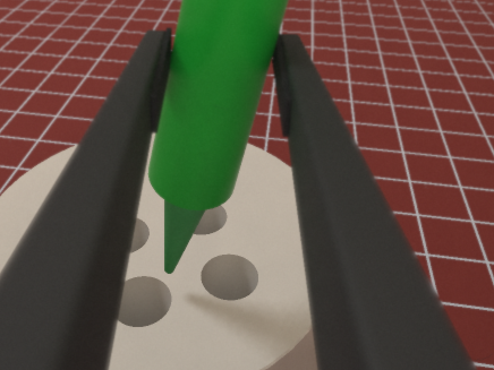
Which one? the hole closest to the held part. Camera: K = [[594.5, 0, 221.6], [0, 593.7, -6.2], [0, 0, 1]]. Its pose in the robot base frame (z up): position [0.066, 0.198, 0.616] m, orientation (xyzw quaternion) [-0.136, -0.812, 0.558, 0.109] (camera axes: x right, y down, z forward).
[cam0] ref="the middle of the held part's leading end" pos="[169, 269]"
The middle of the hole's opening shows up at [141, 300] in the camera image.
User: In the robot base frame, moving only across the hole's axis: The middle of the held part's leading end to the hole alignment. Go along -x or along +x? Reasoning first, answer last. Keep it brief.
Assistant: Move right ≈ -6.7 mm, along [-0.97, 0.23, 0.00]
Move to the far side ≈ -2.3 mm, along [-0.23, -0.97, 0.00]
x: -6.7 × -0.97 + -2.3 × -0.23 = 7.0 mm
Answer: +x
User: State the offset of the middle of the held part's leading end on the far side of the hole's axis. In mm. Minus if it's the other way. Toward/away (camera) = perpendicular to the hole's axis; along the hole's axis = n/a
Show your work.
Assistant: Tip at [169, 269], hole at [141, 300]
Gap along the axis ≈ 6.5 mm
Pushed straight in, it lands at [169, 290]
Its miss has a component of 8.0 px to the far side
Scale that way ≈ 3.48 px/mm
Offset = 8.0 / 3.48 = 2.3 mm
Answer: 2.3
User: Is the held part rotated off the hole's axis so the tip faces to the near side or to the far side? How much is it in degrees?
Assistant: far side, 7°
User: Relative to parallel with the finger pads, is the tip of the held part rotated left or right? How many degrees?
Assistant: left, 10°
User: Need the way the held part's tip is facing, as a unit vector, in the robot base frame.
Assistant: [0.14, -0.15, -0.98]
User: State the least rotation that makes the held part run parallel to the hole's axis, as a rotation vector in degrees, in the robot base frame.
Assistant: [8, 8, 0]
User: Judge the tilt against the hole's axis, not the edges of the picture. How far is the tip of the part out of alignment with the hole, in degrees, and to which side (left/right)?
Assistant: 10 degrees, left
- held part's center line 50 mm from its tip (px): [210, 99]
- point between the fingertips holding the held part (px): [222, 45]
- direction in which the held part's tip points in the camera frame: [-0.20, 0.88, 0.43]
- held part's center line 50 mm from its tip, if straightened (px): [167, 82]
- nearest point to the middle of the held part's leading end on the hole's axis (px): [140, 279]
